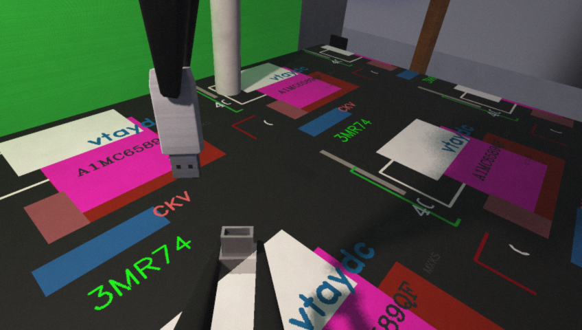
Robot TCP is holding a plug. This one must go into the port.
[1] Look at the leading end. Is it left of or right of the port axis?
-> Left
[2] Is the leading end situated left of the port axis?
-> Yes
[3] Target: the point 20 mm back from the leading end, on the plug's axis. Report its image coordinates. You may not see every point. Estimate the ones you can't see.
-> [181, 134]
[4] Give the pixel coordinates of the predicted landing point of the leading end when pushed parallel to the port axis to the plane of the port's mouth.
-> [194, 220]
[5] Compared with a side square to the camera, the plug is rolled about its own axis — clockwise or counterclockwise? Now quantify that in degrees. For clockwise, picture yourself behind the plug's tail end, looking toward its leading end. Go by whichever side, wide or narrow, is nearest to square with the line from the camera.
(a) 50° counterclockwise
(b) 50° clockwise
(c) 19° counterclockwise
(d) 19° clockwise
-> d
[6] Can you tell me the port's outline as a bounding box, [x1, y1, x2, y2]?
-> [223, 228, 250, 235]
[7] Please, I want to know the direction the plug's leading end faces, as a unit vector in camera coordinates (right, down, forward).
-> [0.03, 0.92, 0.39]
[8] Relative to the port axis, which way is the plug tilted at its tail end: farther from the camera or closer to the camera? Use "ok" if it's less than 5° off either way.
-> Farther
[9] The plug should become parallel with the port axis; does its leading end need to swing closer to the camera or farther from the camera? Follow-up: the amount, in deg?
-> 9° farther
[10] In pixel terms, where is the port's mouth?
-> [237, 231]
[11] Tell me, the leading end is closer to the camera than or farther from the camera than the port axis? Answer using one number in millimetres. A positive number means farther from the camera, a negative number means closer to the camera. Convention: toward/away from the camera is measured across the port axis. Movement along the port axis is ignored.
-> +12
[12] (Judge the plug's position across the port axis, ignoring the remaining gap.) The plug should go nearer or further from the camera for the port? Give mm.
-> Nearer, 12 mm.
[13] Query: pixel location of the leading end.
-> [187, 176]
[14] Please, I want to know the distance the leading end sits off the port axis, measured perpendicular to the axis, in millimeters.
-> 23
